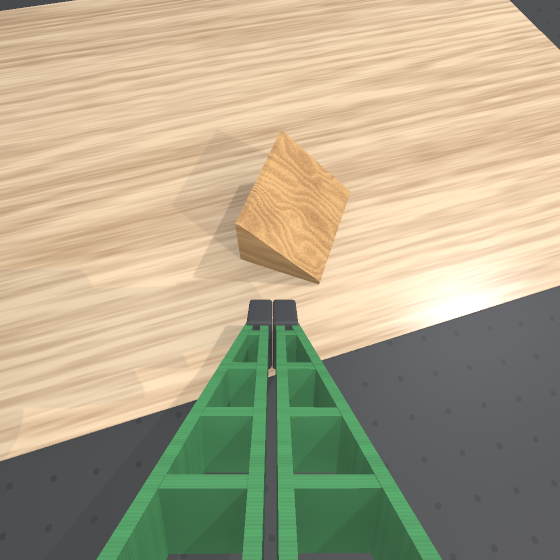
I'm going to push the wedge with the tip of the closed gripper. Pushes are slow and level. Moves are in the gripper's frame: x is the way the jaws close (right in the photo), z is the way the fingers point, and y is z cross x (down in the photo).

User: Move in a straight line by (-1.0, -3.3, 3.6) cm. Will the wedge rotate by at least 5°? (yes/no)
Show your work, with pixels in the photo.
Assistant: The push goes from (272, 321) to (251, 218).
In the photo, it goes mostly up.
The center of mass is at (288, 210).
The push's line passes left of the center of mass.
Pushing up, left of the center of mass, turns it clockwise.
Answer: yes

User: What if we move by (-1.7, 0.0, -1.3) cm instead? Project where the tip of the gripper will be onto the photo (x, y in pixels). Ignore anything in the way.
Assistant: (224, 338)

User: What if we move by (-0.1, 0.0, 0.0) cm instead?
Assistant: (270, 321)
